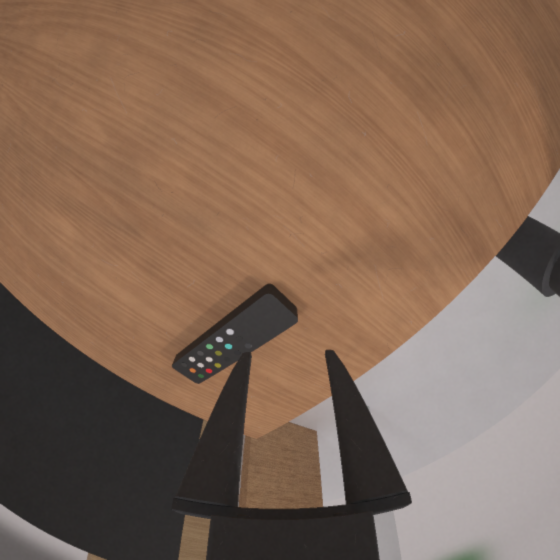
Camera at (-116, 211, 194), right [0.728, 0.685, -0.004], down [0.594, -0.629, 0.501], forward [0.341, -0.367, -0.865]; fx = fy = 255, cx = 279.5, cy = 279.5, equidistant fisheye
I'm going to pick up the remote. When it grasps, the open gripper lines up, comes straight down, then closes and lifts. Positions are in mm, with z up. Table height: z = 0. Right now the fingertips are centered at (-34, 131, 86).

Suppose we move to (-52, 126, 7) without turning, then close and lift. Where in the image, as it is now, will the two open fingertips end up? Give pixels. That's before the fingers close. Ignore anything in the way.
(240, 278) and (293, 276)

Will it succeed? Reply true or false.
false

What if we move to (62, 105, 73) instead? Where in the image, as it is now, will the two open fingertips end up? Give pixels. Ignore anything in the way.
(318, 406) and (367, 402)

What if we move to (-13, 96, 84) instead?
(245, 388) and (306, 387)
